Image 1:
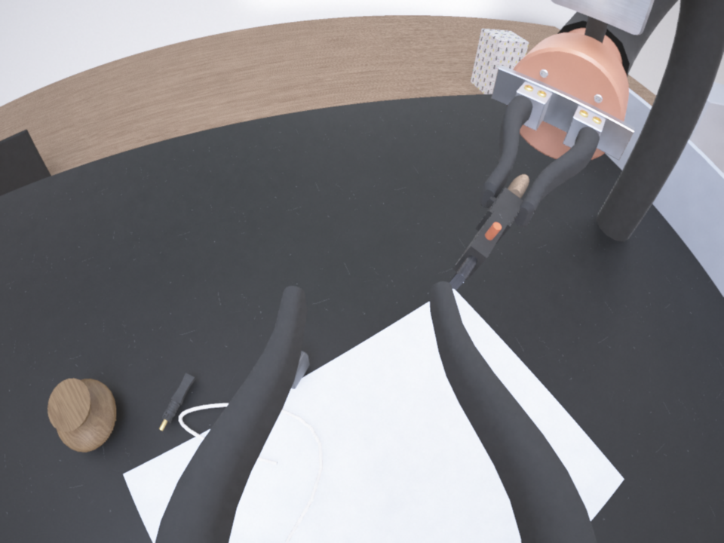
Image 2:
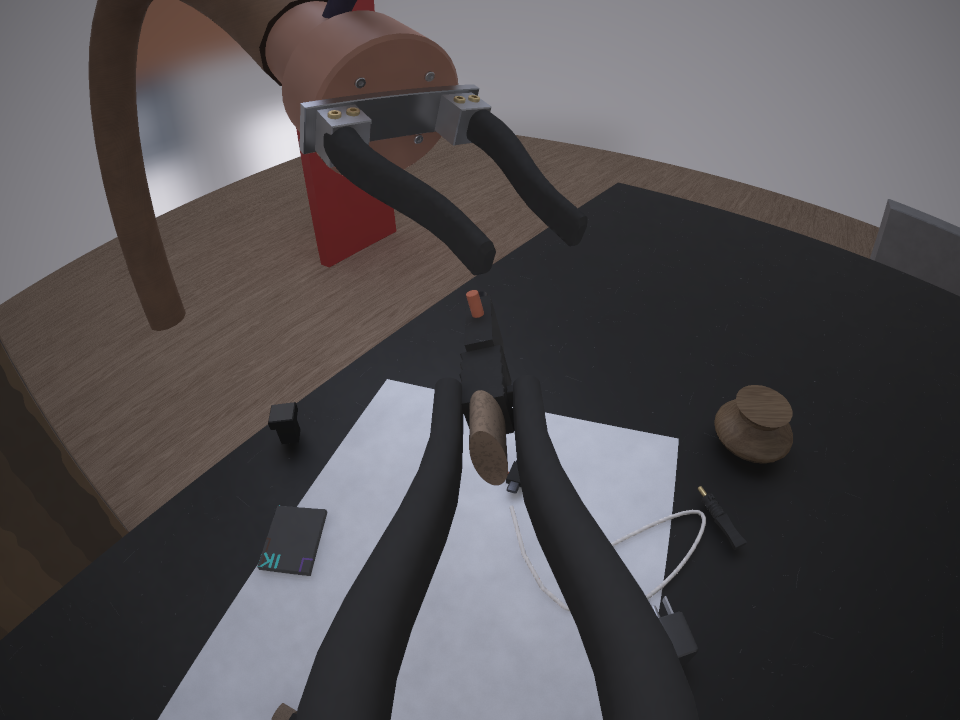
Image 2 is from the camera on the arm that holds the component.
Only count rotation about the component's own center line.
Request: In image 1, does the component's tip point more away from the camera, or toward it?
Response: toward
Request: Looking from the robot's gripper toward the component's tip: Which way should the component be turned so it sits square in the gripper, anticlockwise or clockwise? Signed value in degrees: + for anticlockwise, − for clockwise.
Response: -12
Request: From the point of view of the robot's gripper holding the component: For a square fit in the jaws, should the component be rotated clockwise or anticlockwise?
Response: clockwise
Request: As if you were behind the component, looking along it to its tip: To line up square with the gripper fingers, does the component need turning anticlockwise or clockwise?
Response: clockwise
